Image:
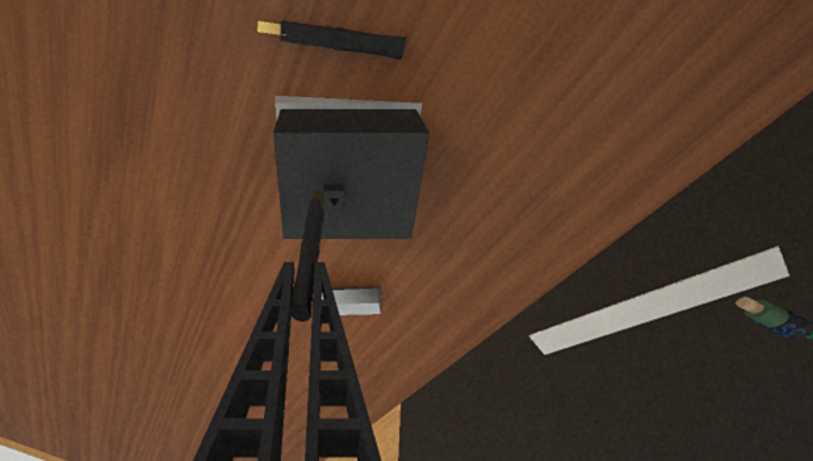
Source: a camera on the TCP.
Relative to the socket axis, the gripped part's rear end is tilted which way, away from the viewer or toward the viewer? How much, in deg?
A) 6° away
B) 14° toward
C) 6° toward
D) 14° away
A

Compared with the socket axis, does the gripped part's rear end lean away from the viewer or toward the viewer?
away

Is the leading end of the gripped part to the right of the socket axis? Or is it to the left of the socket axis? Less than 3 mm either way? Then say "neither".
left

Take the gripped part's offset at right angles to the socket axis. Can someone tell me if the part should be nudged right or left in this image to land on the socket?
It should be nudged right.

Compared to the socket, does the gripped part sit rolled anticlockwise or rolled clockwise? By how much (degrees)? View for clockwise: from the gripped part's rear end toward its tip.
Hard to tell from this view: somewhere between 4° anticlockwise and 41° anticlockwise. A closer look or another angle would help.

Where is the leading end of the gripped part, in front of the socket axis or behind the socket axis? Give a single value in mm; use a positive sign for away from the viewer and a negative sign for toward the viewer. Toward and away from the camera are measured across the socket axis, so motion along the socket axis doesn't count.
-7.5

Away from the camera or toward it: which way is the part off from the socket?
toward
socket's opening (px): (334, 201)
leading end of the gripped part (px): (319, 192)
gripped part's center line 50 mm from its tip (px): (307, 268)
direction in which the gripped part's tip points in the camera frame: [0.08, -0.72, 0.69]
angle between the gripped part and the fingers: 4°
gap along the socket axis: 4.9 mm
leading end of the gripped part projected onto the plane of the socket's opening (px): (319, 187)
